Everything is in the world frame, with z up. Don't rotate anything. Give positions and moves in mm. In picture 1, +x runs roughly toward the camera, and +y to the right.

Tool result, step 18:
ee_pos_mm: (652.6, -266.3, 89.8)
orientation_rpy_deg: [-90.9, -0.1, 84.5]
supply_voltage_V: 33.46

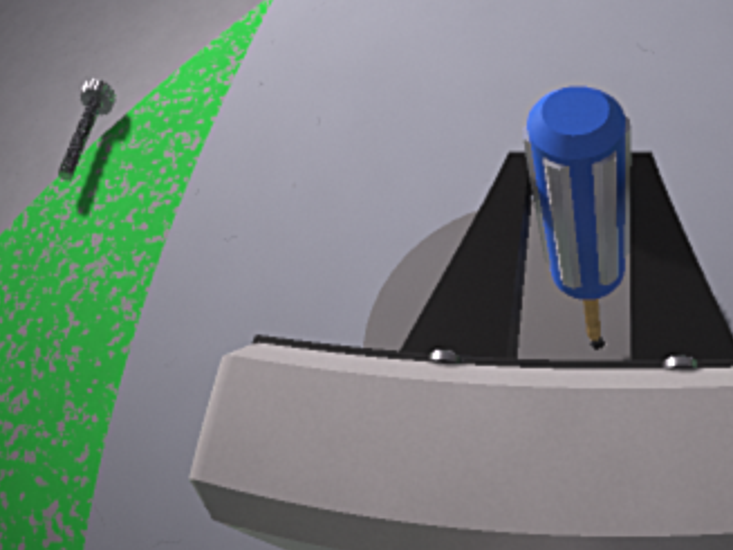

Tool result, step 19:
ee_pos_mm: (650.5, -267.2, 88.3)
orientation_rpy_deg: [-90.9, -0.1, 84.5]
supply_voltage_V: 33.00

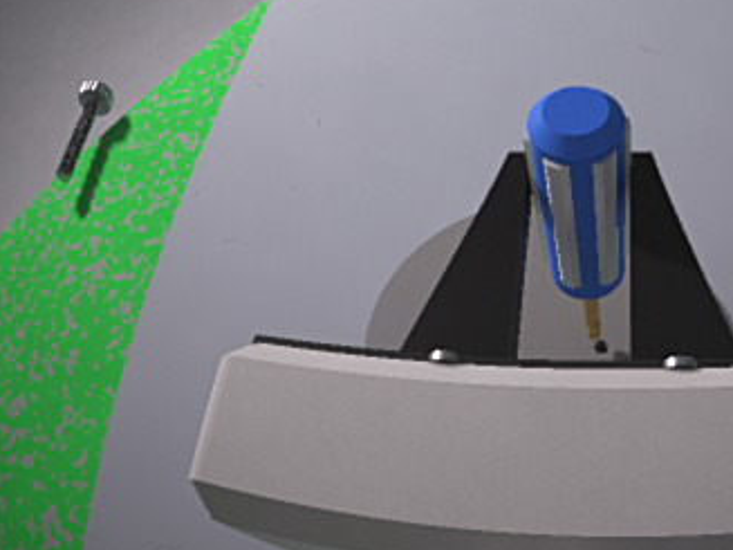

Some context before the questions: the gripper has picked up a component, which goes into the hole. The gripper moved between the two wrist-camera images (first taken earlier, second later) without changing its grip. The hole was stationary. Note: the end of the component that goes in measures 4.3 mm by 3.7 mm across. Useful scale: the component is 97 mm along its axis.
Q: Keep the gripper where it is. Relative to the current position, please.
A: (0.0, 0.0, 0.0)
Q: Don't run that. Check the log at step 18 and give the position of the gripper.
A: (652.6, -266.3, 89.8)
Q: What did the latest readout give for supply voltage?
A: 33.00 V
